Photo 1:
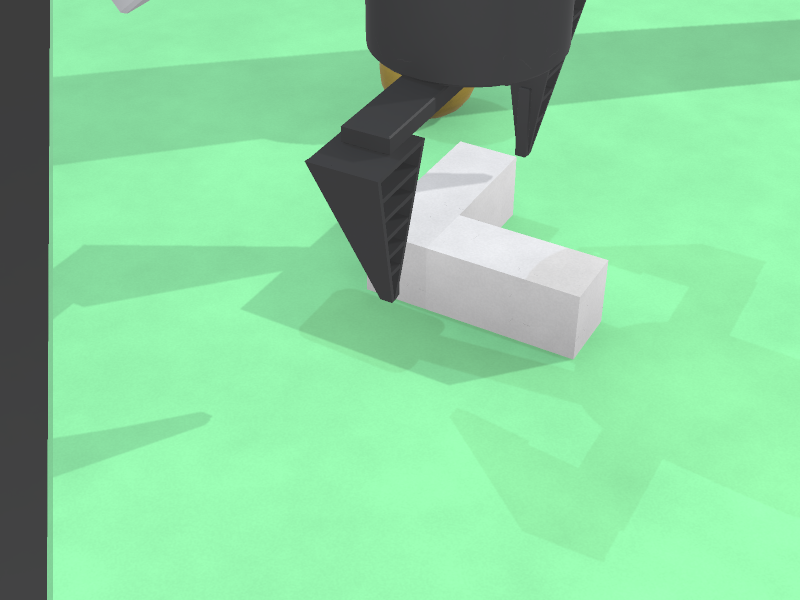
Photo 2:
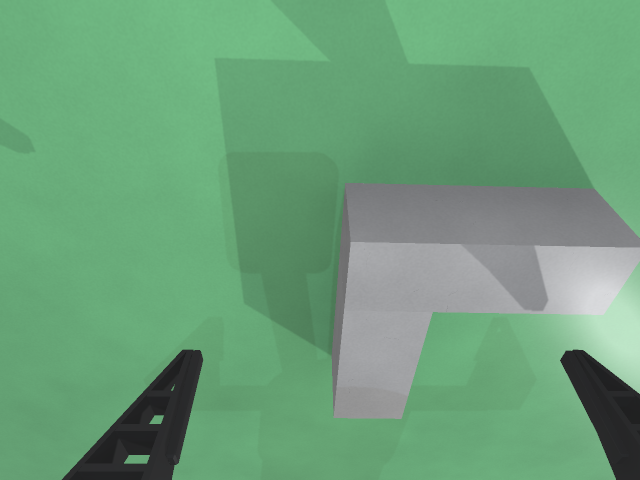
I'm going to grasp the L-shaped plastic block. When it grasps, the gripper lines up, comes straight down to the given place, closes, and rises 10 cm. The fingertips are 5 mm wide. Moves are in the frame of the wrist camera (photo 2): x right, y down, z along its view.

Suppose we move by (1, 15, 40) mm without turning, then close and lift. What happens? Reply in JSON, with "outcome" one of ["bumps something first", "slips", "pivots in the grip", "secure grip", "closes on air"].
{"outcome": "secure grip"}

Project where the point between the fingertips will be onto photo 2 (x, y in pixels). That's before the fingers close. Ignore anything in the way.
(369, 365)

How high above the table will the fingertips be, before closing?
14 mm
